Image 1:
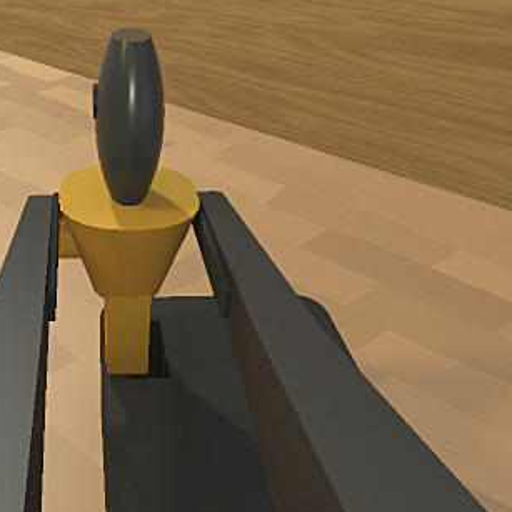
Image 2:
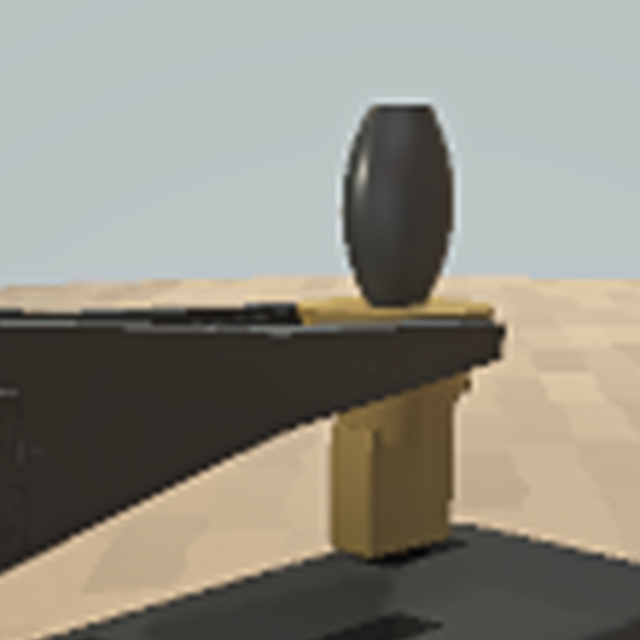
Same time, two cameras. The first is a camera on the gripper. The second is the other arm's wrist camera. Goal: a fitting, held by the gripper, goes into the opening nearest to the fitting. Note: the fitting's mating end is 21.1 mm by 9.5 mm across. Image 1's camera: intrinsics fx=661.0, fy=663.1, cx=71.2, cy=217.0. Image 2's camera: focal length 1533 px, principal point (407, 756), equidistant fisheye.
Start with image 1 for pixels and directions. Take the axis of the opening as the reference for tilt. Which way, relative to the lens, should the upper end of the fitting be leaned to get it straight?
Toward the lens
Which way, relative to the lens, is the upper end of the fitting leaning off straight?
Away from the lens
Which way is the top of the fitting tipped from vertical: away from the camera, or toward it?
away
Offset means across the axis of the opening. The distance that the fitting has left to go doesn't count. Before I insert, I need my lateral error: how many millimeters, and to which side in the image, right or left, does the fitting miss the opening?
4.9 mm, left
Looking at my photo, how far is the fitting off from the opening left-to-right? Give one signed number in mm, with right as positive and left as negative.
-4.9 mm
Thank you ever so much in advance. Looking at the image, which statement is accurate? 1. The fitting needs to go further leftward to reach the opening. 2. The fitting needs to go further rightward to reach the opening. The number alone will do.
2
